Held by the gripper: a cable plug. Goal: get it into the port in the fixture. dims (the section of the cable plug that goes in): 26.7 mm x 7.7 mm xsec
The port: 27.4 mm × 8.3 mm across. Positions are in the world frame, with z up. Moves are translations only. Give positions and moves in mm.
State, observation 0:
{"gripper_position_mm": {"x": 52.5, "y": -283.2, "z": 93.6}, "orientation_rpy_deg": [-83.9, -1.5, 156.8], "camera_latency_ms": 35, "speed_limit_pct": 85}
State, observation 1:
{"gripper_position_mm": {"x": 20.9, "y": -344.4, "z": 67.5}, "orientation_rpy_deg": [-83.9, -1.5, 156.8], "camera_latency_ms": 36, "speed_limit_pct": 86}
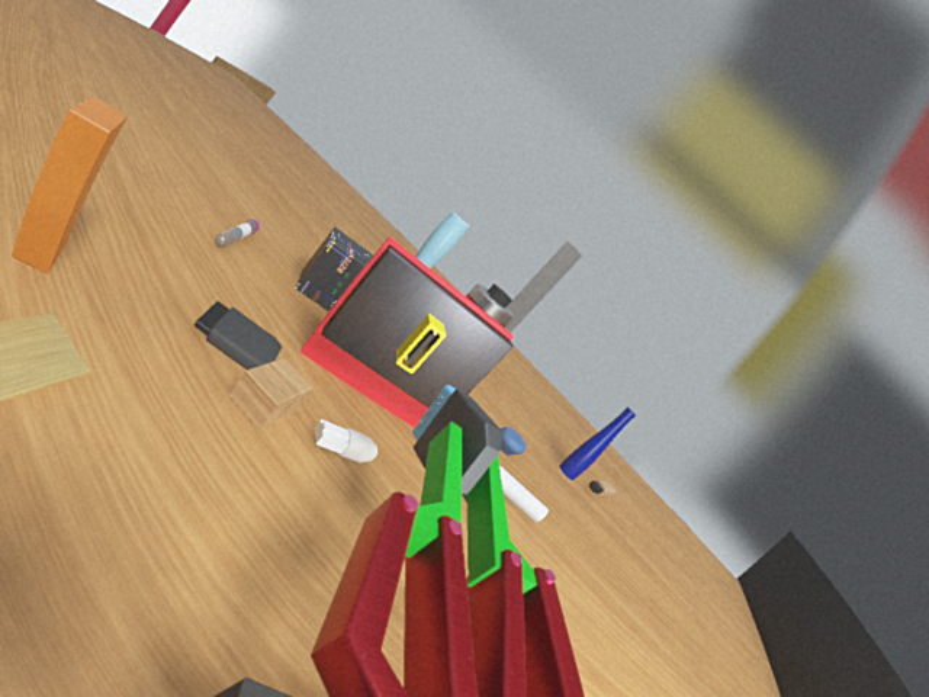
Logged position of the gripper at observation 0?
{"x": 52.5, "y": -283.2, "z": 93.6}
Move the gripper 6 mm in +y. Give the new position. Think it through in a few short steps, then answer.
Now at {"x": 20.9, "y": -344.4, "z": 67.5}
Move by {"x": 0.0, "y": 6.0, "z": 0.0}
x: 20.9 + 0.0 = 20.9
y: -344.4 + 6.0 = -338.4
z: 67.5 + 0.0 = 67.5
=> {"x": 20.9, "y": -338.4, "z": 67.5}
